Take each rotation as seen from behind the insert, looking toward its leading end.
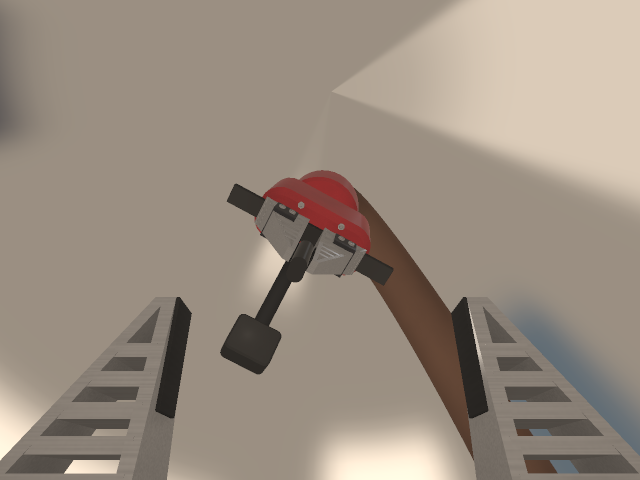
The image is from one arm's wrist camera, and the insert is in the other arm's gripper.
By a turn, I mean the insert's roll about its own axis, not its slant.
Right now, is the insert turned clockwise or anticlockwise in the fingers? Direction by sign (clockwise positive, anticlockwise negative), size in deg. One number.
6.4
